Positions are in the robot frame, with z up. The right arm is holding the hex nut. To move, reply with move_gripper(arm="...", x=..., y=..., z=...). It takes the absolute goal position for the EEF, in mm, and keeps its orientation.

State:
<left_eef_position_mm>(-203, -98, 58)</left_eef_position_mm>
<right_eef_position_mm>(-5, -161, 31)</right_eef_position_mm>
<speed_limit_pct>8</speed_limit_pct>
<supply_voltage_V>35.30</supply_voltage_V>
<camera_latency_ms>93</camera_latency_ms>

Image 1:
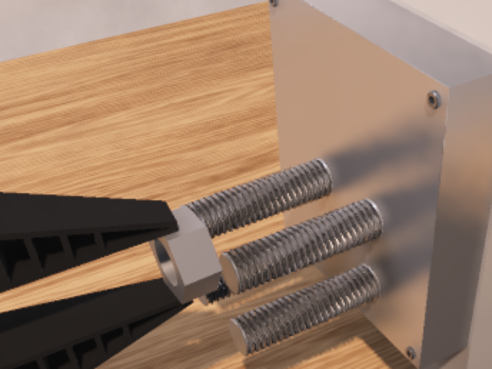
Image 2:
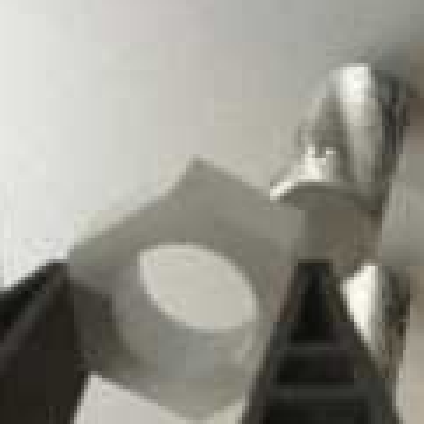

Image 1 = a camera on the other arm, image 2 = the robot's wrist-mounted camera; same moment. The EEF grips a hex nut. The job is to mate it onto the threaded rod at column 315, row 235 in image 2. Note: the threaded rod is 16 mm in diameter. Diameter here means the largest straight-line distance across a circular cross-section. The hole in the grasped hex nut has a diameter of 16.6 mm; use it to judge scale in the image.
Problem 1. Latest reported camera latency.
93 ms
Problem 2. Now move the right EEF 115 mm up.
move_gripper(arm="right", x=-5, y=-161, z=146)
